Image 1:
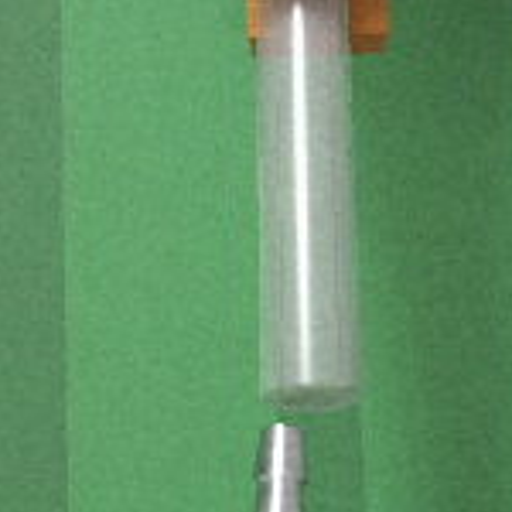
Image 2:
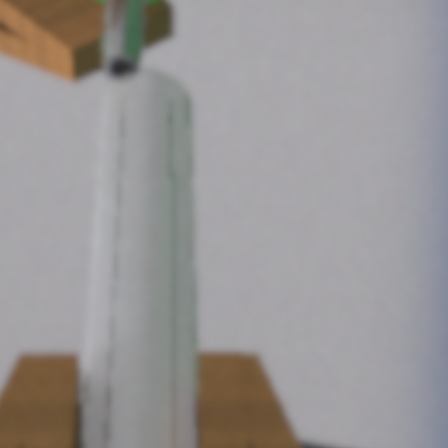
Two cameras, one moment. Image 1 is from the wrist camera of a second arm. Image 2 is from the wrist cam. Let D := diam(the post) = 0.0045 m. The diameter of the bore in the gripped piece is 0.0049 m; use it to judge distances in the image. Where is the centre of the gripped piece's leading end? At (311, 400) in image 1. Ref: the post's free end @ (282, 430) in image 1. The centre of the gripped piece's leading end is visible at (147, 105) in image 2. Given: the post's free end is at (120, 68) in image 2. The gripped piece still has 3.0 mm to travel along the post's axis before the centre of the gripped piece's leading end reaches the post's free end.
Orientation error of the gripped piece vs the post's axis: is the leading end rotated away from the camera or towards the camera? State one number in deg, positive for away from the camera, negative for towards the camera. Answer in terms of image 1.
-0.7
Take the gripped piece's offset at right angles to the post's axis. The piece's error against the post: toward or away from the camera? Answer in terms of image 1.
Away
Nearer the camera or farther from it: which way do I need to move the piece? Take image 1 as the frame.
Nearer the camera.
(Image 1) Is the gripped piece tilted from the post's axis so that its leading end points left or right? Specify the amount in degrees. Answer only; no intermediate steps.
right, 3.5°
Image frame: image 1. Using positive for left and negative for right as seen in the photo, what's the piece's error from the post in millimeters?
-2.2 mm
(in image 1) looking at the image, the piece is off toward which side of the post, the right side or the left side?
the right side
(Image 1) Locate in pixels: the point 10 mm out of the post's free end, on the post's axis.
(288, 304)
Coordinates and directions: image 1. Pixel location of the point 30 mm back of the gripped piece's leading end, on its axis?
(303, 68)
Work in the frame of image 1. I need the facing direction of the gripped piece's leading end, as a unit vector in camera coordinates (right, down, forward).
[0.02, 0.86, -0.51]
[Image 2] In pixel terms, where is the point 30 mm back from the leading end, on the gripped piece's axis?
(141, 347)
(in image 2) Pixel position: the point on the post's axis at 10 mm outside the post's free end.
(116, 139)
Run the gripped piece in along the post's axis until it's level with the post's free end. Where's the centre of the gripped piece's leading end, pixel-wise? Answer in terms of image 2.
(148, 85)
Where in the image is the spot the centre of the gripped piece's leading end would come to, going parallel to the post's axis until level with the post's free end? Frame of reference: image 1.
(310, 438)
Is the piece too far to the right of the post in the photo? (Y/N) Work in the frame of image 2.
Y
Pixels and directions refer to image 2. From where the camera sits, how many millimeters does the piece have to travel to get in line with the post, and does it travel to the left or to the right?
2.7 mm, to the left
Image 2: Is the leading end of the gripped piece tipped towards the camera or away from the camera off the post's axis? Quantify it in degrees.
away, 3.6°
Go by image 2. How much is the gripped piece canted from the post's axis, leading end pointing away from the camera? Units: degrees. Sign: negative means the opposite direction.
3.6
